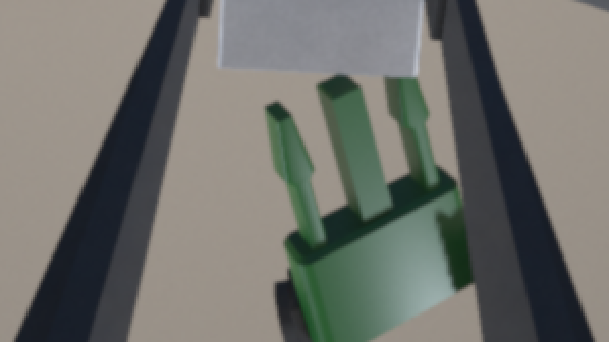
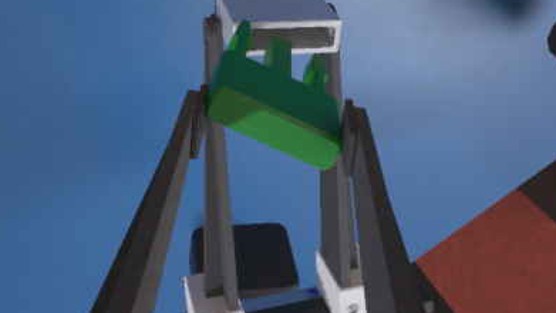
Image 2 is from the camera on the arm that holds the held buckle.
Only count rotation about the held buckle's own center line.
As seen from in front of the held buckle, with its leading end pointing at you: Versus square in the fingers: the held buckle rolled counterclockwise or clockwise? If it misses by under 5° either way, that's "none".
counterclockwise

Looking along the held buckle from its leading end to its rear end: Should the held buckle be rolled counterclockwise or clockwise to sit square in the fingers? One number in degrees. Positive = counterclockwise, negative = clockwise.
-20.8

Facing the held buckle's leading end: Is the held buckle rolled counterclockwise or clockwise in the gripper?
counterclockwise

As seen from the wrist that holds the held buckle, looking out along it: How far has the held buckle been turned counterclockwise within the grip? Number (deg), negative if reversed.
-20.8
